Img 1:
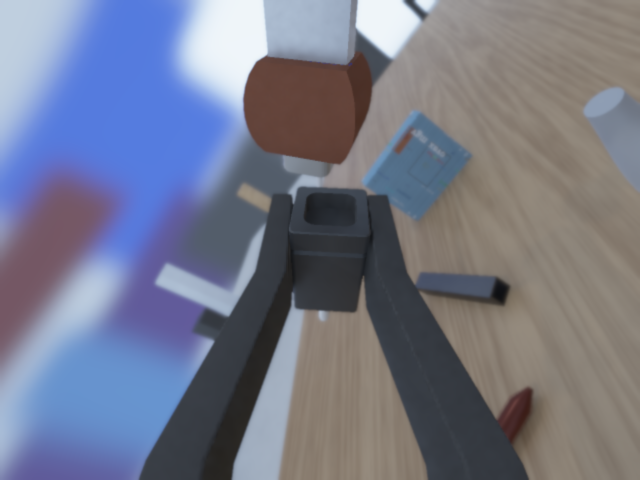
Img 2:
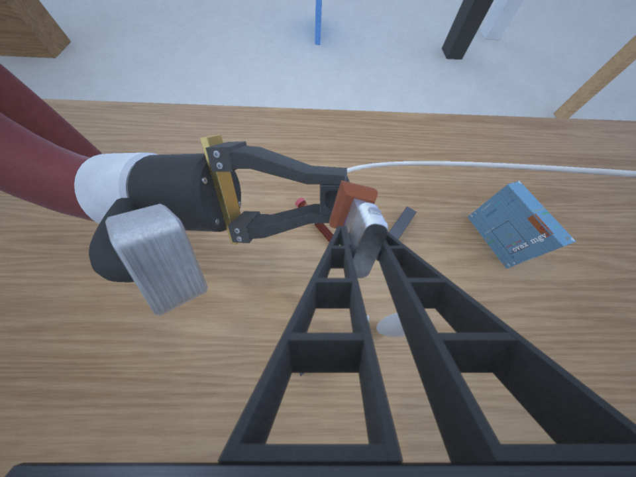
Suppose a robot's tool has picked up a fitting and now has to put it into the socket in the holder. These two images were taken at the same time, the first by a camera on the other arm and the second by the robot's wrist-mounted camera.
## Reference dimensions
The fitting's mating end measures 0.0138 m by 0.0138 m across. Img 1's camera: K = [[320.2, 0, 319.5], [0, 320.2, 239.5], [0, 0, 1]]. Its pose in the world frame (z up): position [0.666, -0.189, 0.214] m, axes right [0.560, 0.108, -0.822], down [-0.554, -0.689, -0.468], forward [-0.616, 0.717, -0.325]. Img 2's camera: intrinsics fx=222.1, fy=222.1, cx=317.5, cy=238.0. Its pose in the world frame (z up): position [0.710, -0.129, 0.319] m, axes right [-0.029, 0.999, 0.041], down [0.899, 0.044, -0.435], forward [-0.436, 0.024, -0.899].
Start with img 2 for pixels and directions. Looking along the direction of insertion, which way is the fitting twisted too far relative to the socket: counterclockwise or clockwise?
clockwise
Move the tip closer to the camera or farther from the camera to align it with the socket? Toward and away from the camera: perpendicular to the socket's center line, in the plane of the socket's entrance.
Farther
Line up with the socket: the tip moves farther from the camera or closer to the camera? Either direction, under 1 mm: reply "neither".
Farther
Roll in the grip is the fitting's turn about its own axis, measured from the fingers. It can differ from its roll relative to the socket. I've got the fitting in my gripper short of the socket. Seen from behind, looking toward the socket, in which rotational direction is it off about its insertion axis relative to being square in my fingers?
Clockwise
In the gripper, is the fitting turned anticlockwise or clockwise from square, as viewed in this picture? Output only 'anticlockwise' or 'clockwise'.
clockwise
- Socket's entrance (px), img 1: (330, 208)
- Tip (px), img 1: (311, 163)
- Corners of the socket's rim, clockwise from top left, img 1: (307, 192), (356, 194), (357, 227), (302, 224)
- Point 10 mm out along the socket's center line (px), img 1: (332, 180)
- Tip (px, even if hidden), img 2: (348, 197)
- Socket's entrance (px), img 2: (335, 200)
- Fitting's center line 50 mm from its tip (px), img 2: (360, 233)
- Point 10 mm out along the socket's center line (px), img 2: (336, 206)
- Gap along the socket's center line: 10 mm
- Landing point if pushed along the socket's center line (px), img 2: (346, 192)
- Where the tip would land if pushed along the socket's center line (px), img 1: (311, 192)
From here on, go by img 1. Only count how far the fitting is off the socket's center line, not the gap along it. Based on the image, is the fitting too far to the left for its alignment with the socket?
Yes
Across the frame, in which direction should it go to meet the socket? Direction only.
right
